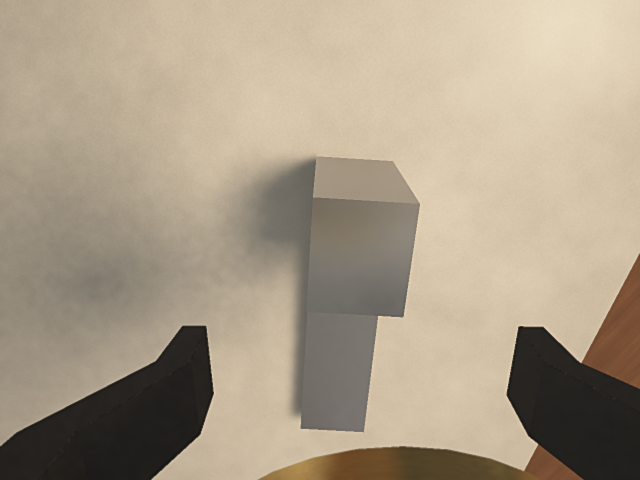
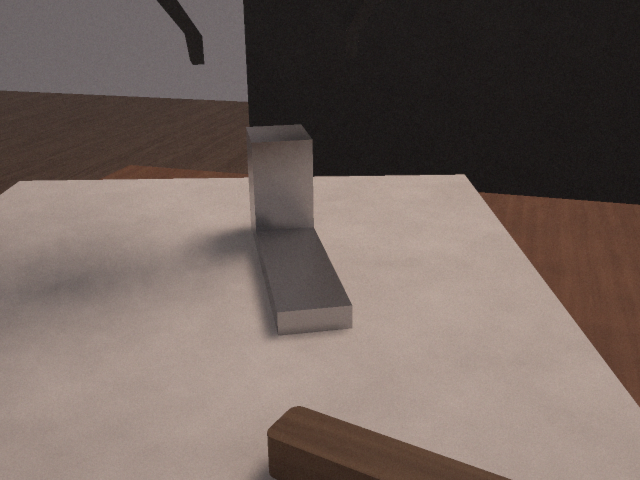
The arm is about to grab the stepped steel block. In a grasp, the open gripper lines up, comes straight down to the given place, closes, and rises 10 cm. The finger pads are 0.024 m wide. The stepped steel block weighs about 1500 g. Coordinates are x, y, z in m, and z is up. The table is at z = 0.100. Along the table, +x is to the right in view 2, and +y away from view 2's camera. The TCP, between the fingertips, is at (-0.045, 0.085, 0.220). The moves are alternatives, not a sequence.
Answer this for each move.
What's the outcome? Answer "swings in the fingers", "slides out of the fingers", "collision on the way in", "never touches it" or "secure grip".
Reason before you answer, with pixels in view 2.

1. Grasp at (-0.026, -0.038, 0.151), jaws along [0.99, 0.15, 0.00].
Open fingertips: (211, 241) and (387, 230)
Their height above the table: 0.051 m
Way in: clear.
Between the pads: nothing. They close 0.038 m short of it.
Answer: never touches it

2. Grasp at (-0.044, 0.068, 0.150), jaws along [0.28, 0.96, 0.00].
Open fingertips: (251, 197) and (297, 160)
Their height above the table: 0.050 m
Way in: a finger hits the stepped steel block at (302, 127).
Answer: collision on the way in
